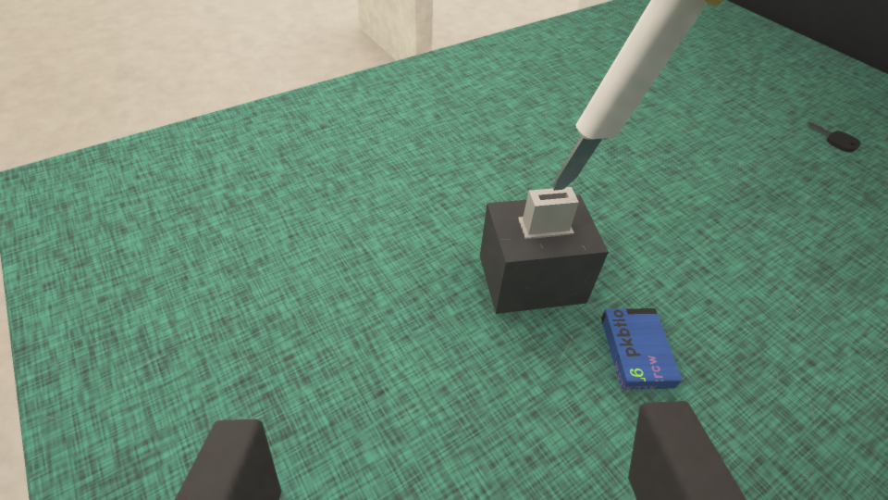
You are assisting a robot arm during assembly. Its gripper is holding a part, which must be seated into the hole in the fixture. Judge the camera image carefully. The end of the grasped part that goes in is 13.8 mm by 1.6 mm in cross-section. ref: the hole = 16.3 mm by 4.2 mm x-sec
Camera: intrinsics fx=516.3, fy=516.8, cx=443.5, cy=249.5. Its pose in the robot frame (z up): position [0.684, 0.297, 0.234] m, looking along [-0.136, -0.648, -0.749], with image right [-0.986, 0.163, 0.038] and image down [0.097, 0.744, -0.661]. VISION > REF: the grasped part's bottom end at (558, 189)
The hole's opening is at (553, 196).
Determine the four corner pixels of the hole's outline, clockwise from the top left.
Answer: (538, 194), (566, 192), (569, 197), (540, 200)
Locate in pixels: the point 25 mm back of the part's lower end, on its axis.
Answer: (582, 151)
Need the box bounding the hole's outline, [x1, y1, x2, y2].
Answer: [538, 192, 569, 200]
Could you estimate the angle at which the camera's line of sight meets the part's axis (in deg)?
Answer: 58
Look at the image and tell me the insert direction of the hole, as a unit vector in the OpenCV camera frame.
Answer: [-0.04, 0.66, 0.75]
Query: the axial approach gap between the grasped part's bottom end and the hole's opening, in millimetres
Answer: 12.4
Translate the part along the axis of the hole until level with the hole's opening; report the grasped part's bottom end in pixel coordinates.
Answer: (553, 206)
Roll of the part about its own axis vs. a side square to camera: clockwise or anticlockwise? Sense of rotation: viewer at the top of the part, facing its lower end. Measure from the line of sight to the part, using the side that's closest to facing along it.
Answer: Clockwise
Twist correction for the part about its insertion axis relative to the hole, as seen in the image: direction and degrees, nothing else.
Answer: clockwise 18°
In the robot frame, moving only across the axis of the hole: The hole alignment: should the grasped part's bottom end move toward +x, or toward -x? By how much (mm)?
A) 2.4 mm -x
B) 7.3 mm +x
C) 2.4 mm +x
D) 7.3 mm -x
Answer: A
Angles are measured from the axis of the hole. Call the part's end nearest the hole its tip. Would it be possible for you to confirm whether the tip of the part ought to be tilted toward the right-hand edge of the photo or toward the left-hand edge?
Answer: It ought to be tilted toward the right-hand edge.
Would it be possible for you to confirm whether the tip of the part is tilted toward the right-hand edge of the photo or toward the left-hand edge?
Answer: It is tilted toward the left-hand edge.
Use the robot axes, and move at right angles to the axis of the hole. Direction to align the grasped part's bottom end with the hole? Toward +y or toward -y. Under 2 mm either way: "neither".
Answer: -y
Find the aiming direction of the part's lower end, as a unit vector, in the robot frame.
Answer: [0.28, -0.02, -0.96]
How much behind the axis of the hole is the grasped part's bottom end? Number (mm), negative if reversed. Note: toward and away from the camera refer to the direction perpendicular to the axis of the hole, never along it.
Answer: -8.2
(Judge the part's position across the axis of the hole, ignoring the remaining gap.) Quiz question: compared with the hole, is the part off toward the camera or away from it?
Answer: Toward it
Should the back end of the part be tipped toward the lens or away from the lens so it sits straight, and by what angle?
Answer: Toward the lens, 7°
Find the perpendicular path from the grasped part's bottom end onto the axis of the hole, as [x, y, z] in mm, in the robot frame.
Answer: [-2.4, -8.0, 0.0]
